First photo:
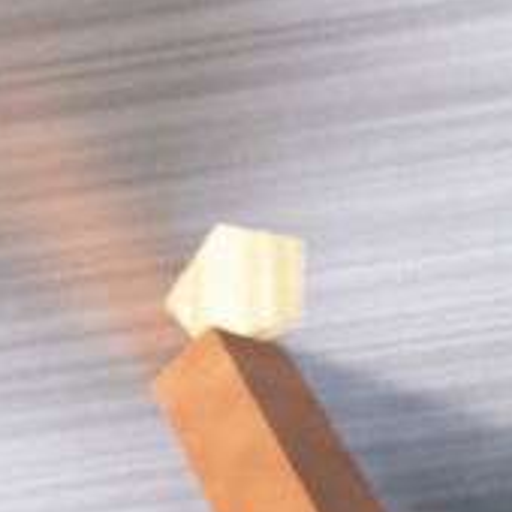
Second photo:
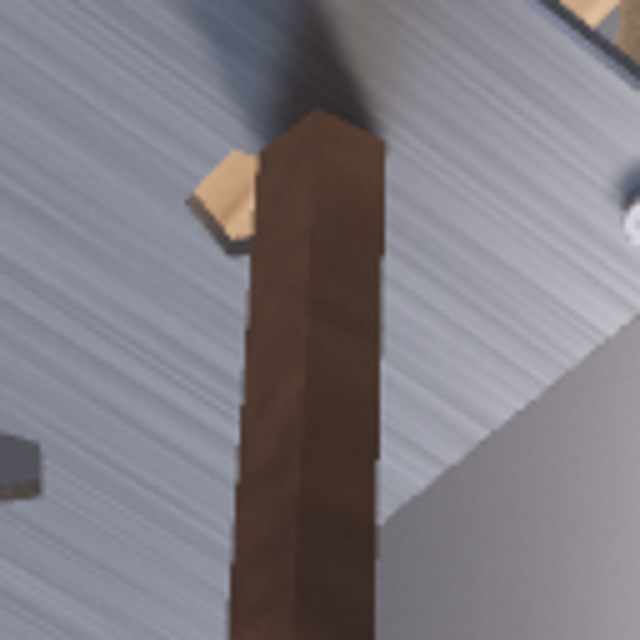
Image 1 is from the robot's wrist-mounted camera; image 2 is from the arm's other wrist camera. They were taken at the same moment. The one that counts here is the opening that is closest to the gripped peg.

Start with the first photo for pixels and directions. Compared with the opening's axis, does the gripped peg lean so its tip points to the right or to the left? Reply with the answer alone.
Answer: Right

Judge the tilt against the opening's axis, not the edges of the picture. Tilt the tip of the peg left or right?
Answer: Left

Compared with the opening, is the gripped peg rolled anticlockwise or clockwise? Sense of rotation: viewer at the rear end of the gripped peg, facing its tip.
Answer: Clockwise

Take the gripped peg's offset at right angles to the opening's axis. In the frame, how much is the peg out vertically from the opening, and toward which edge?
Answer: 5.6 mm, toward the bottom edge

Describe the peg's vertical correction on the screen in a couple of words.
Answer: Move it up

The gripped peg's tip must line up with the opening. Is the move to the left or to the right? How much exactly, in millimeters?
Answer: Right, 0.3 mm

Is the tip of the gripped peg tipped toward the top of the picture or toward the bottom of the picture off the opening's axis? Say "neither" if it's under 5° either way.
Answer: neither

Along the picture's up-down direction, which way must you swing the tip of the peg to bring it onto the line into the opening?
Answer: Downward
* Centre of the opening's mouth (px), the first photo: x=240, y=291
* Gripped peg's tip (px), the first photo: x=221, y=385
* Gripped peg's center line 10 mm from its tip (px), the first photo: x=260, y=459
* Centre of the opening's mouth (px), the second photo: x=253, y=207
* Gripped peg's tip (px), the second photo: x=323, y=164
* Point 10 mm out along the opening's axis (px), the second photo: x=238, y=318
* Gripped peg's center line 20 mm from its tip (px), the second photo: x=313, y=398
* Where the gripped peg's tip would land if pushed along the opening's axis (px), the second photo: x=324, y=161
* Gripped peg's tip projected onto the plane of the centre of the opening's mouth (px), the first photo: x=219, y=383

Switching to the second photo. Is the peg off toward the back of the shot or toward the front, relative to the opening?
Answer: Toward the front

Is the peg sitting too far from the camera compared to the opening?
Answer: No
